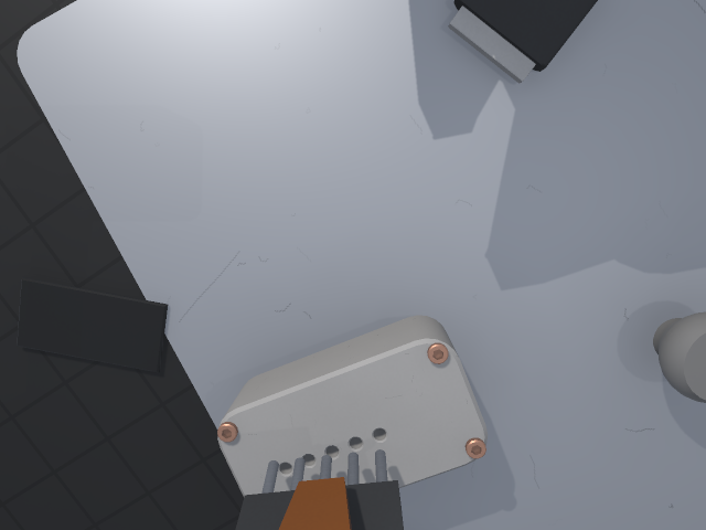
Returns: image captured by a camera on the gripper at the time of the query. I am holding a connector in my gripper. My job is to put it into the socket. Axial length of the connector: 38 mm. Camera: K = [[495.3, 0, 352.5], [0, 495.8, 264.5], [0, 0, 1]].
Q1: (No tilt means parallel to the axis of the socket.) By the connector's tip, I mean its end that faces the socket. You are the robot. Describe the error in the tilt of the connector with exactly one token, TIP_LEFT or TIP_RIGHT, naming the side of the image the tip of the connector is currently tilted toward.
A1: TIP_LEFT

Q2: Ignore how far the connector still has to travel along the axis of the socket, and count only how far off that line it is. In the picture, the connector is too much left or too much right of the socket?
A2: Too much left

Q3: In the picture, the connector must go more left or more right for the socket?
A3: More right

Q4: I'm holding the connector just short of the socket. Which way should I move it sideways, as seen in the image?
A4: Right.

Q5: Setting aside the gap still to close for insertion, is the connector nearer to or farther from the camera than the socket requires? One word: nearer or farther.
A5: nearer

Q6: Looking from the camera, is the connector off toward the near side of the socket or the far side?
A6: Near side

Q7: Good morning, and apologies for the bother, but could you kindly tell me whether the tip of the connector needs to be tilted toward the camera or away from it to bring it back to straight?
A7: Away

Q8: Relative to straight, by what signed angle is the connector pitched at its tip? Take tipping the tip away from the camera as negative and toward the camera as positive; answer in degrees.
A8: +10°

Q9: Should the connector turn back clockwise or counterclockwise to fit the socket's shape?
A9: counterclockwise
